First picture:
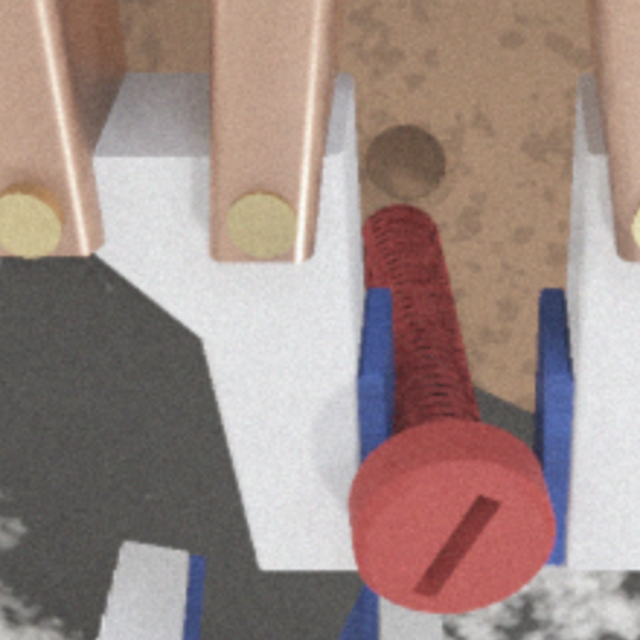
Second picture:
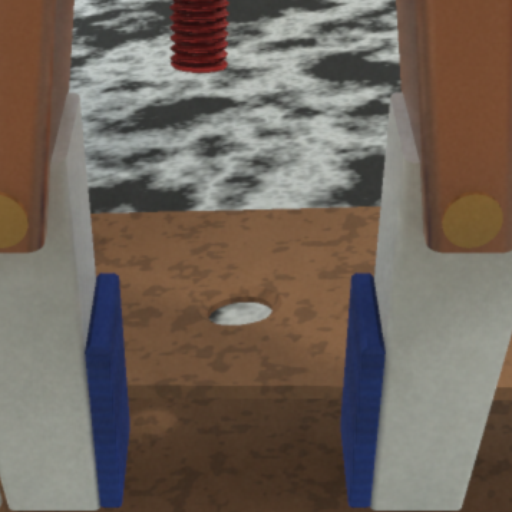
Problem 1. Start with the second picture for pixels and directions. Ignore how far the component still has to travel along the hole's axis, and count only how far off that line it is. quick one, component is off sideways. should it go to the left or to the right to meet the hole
to the right
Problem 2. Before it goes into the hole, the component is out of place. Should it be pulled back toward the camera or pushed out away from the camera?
Pulled back
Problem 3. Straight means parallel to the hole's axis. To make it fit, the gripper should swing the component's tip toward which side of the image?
Right
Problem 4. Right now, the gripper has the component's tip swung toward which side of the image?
Left
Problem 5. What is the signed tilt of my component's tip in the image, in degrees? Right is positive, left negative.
-7°
